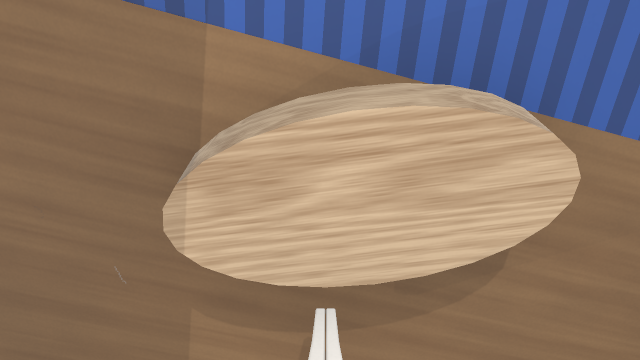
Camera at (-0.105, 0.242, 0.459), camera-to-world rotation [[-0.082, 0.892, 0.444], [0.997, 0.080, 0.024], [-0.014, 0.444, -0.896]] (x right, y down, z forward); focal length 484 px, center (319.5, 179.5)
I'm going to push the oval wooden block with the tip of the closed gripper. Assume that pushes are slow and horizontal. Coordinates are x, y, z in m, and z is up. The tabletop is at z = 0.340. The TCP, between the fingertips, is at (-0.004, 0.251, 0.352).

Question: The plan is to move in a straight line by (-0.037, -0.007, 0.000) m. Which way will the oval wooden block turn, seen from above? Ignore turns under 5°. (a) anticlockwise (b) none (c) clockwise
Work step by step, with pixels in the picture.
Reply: The push goes from (325, 329) to (312, 217).
In the picture, it goes mostly up.
The center of mass is at (362, 187). Projected to the push's height, it's at (363, 193).
The push's line passes left of the center of mass.
Pushing up, left of the center of mass, turns it clockwise.
Answer: c
